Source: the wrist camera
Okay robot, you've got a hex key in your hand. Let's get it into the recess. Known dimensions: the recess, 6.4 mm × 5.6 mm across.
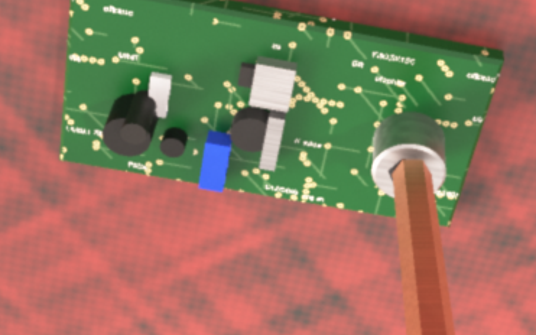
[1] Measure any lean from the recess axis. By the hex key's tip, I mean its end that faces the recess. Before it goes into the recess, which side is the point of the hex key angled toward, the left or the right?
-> It's angled toward the left.

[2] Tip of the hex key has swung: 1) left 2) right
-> 1

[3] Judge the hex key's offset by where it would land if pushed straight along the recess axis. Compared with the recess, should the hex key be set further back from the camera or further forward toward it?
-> Further back

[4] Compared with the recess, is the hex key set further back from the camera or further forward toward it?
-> Further forward

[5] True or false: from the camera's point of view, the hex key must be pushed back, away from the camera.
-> True

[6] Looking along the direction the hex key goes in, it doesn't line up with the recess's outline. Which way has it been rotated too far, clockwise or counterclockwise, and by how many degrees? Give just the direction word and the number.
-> counterclockwise 9

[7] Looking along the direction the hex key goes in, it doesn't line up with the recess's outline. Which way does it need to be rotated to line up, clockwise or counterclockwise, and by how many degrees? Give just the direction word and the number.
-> clockwise 9

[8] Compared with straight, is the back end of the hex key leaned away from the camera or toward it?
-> Toward the camera
